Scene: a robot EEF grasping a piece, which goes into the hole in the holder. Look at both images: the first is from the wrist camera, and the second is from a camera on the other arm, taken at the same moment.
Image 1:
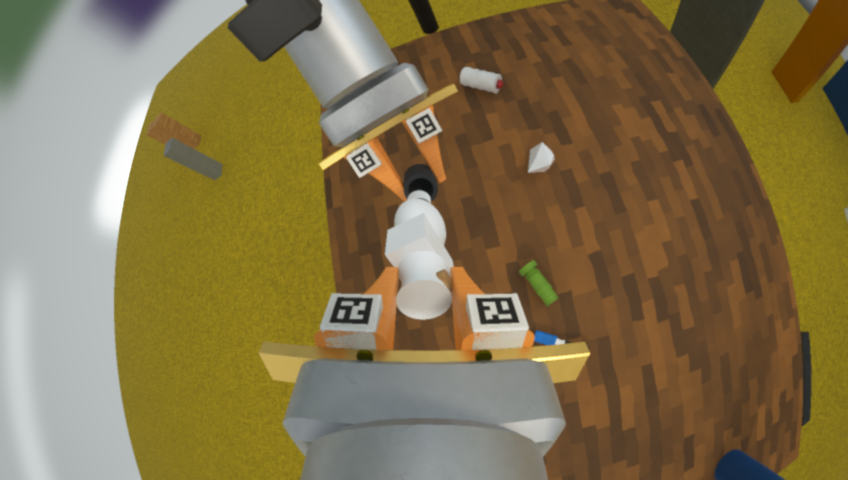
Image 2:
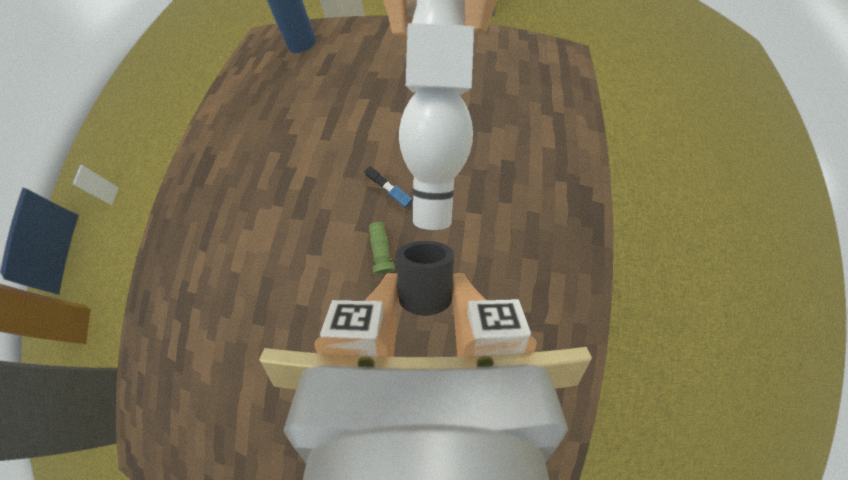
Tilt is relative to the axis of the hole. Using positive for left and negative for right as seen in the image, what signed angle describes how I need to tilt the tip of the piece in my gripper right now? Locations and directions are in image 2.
-2°
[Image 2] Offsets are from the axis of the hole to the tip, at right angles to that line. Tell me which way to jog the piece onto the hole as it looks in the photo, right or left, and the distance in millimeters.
Left, 3 millimeters
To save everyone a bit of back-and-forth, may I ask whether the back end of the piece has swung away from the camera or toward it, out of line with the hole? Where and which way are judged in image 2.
Away
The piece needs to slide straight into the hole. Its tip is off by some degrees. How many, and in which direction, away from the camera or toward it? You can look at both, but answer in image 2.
2 degrees, toward the camera.
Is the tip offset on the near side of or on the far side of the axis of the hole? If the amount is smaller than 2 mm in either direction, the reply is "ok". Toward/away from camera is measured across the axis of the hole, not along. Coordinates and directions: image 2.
ok
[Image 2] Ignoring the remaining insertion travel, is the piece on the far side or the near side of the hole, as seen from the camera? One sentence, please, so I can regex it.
It is on the far side.
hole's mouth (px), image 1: [420, 189]
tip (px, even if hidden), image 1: [418, 200]
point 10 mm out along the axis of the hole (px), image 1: [421, 195]
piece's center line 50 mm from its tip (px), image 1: [421, 245]
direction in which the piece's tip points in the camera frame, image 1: [-0.04, -0.57, 0.82]
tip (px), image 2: [432, 223]
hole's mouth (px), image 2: [425, 253]
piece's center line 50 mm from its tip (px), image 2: [437, 89]
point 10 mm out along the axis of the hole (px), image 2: [425, 230]
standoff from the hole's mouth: 12 mm
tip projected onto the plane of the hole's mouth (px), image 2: [431, 251]
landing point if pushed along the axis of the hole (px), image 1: [418, 193]
